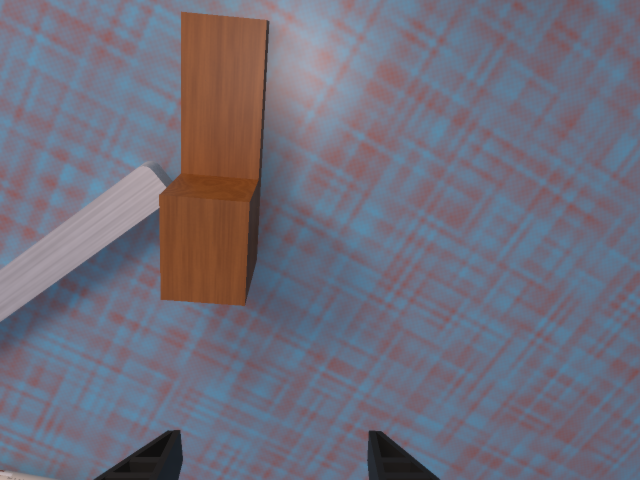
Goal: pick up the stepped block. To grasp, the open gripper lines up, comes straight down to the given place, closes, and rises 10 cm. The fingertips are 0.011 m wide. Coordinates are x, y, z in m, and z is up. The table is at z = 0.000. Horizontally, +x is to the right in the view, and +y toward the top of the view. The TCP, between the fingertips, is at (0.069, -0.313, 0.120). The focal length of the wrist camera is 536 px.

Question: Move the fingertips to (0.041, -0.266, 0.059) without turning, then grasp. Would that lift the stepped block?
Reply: No

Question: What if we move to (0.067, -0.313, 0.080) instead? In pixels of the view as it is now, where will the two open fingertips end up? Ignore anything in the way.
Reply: (202, 366) and (352, 367)

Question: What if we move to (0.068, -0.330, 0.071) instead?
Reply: (214, 388) and (353, 389)

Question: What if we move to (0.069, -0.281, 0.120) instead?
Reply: (170, 344) and (371, 345)

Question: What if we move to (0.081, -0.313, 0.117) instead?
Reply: (225, 438) and (408, 438)

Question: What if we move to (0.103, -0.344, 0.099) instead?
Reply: (303, 472) and (458, 472)
